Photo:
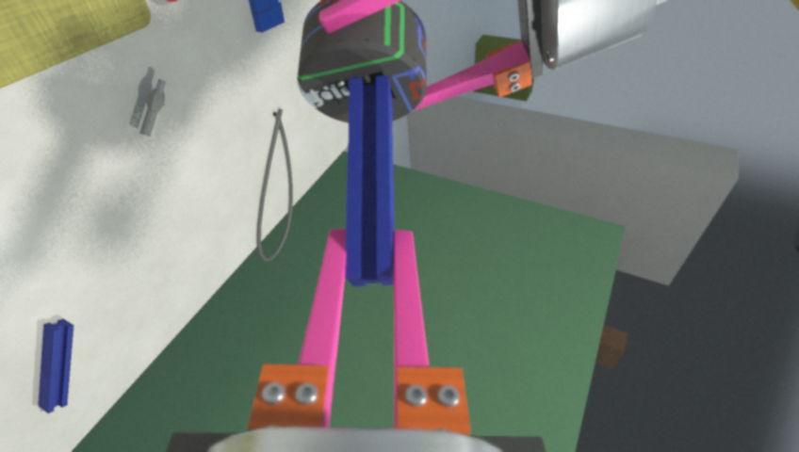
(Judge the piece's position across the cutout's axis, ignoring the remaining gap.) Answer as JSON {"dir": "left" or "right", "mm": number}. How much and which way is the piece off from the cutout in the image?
{"dir": "right", "mm": 1.0}
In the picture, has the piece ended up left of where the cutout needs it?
No
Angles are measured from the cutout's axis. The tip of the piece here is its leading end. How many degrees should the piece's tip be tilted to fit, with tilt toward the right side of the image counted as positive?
2°
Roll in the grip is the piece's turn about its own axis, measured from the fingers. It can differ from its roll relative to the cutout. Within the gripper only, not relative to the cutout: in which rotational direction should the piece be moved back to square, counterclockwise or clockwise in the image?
Clockwise
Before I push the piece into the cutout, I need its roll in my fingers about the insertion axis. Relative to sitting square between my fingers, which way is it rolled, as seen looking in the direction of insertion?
Counterclockwise
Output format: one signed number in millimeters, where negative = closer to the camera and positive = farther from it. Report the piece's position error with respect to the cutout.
-4.3
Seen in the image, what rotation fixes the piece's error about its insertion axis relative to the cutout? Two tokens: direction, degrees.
anticlockwise 13
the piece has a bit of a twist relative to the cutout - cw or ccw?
cw
